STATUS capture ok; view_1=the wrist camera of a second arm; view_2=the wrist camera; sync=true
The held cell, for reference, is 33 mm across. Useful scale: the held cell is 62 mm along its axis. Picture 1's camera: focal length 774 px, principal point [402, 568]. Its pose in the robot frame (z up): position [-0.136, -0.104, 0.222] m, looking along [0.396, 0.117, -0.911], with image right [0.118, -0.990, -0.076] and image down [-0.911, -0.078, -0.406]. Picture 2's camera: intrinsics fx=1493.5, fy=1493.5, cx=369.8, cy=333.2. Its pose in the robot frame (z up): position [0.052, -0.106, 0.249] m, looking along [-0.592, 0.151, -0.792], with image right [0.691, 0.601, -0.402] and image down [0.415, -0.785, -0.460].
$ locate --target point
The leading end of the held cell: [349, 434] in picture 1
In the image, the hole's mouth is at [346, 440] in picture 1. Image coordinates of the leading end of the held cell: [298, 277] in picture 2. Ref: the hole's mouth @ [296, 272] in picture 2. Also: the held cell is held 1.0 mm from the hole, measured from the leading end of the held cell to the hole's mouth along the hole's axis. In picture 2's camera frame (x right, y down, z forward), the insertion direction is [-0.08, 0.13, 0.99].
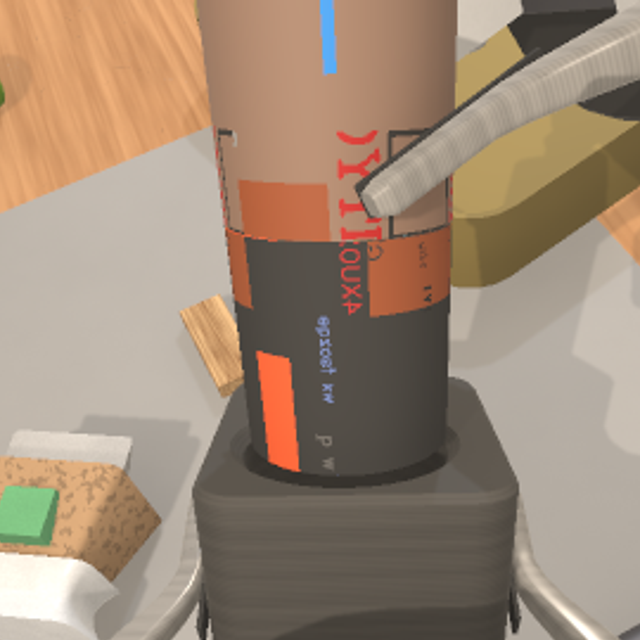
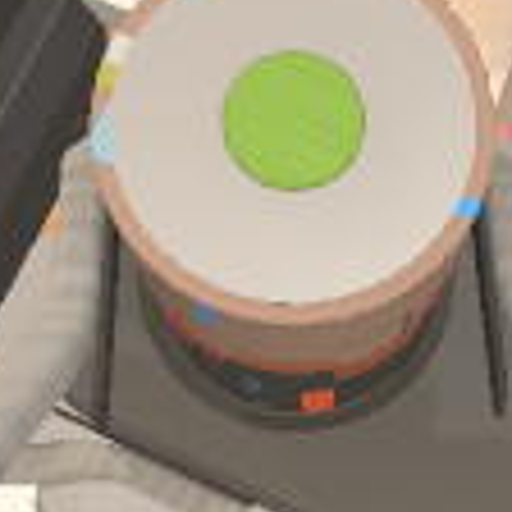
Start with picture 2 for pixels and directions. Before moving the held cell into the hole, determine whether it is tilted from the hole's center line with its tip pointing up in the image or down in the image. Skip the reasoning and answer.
Down
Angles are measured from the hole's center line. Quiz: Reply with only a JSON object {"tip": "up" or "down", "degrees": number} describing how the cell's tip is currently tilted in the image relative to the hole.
{"tip": "down", "degrees": 2}
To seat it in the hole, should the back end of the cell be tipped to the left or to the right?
right
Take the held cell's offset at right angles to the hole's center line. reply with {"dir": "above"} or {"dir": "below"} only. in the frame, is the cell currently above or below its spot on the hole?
{"dir": "below"}
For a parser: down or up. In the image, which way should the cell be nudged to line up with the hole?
up
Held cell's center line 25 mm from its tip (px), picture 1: [342, 281]
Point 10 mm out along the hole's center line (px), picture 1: [344, 383]
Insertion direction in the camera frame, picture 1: [-0.01, 0.86, 0.50]
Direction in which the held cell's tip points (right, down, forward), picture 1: [0.01, 0.84, 0.55]
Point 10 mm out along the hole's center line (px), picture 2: [299, 258]
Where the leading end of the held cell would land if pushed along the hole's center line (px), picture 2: [297, 278]
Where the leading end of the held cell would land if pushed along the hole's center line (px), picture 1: [349, 439]
